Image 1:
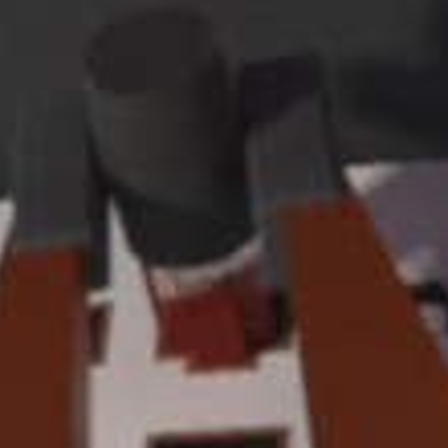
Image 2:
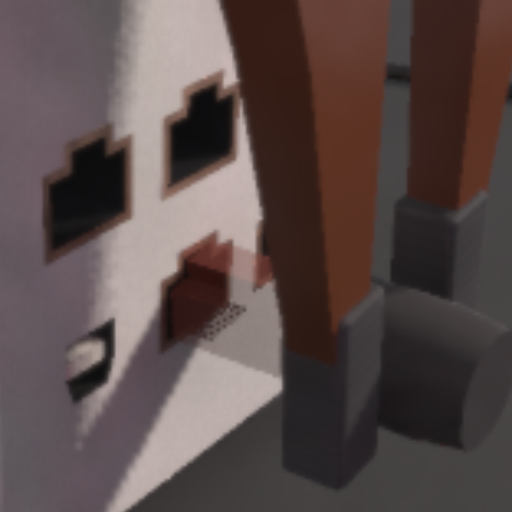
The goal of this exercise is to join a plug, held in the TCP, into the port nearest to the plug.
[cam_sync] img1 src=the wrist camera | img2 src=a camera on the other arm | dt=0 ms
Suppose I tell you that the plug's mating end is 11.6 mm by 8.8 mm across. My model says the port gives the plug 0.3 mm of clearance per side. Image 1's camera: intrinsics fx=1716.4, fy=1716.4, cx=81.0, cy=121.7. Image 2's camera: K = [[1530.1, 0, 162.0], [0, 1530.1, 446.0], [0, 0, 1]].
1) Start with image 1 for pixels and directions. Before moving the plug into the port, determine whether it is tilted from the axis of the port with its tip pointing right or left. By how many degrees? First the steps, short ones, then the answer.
Tip at (219, 326)
30 mm back along its center line: (163, 104)
If it were straight, that would be at (163, 104)
The difference has a component of 0.0 px right
At about 10.72 px/mm, that's 0.0 / 10.72 = 0.0 mm
Its tail end leans asin(0.0 / 30) = 0° that way
Answer: 0 deg

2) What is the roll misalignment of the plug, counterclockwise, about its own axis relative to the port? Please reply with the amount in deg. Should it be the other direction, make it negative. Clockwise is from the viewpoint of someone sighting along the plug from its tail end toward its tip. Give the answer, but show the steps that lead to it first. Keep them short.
Across its tip, its midline runs from (164, 335) to (274, 317)
Matched to the port, that would run from (164, 330) to (274, 322)
So it's rolled about 7° counterclockwise
Answer: 7
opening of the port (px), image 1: (224, 324)
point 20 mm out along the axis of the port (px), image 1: (188, 181)
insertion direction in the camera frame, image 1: [0.22, 0.76, 0.61]
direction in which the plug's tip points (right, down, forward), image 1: [0.22, 0.76, 0.61]
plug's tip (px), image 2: (200, 290)
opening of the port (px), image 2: (196, 295)
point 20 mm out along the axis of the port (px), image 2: (347, 348)
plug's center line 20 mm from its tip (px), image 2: (351, 343)
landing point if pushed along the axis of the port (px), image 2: (199, 290)
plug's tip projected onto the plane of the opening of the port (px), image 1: (219, 327)
